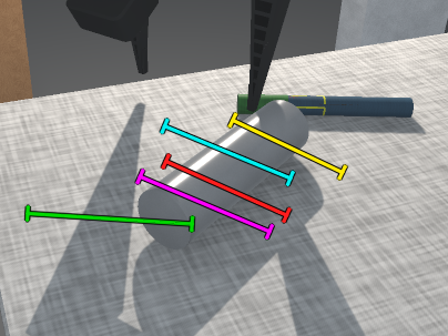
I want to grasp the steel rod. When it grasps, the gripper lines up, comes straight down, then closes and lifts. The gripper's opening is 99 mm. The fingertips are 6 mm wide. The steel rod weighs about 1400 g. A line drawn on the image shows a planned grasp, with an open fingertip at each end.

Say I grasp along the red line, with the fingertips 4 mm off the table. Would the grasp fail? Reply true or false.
false
